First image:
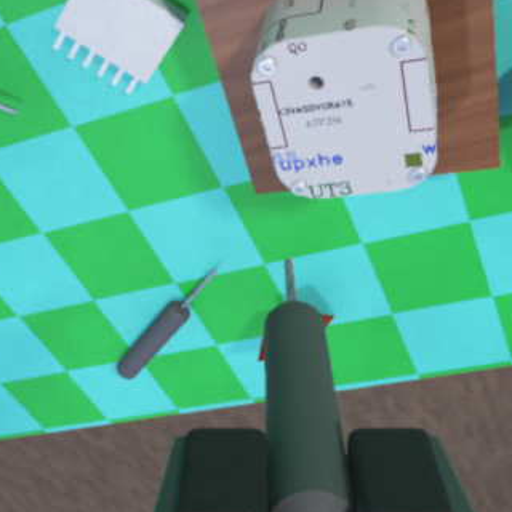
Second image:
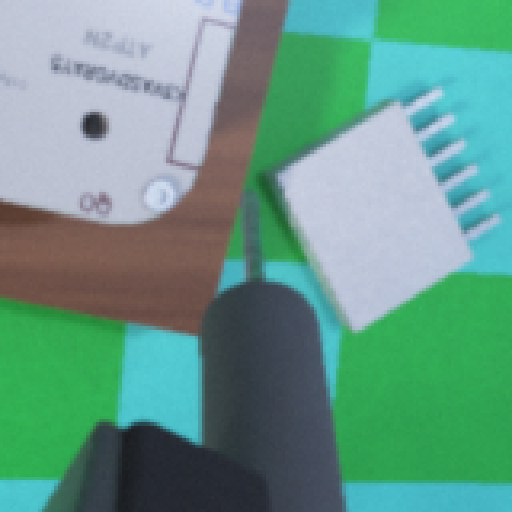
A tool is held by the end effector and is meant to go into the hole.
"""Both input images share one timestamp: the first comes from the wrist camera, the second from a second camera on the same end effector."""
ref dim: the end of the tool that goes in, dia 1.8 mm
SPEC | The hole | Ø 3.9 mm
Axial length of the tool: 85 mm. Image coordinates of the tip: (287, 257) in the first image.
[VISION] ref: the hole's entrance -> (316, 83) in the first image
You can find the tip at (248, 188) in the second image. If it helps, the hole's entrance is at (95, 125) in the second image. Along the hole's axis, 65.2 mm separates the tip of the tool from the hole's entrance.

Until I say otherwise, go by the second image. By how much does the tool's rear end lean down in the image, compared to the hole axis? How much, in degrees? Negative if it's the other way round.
+20.6
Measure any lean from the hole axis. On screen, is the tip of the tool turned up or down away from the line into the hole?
up
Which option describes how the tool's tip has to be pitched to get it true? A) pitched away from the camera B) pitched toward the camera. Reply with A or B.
B
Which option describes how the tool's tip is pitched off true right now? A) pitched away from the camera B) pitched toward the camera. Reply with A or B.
A
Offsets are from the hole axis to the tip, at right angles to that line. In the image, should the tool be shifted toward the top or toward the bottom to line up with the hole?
Toward the top
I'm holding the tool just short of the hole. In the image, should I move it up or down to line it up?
up
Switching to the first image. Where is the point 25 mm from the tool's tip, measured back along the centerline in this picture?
(292, 311)
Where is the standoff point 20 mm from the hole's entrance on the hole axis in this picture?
(308, 130)
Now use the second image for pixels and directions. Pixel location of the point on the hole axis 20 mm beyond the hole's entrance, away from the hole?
(135, 138)
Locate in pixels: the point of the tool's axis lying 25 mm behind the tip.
(256, 297)
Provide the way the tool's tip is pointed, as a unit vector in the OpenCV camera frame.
[0.00, -0.45, 0.89]
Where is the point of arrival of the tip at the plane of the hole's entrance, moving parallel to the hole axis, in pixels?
(90, 135)
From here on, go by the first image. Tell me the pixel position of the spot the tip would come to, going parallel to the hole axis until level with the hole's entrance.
(316, 78)
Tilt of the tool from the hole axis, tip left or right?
left
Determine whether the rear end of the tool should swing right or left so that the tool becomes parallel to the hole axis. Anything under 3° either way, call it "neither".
left
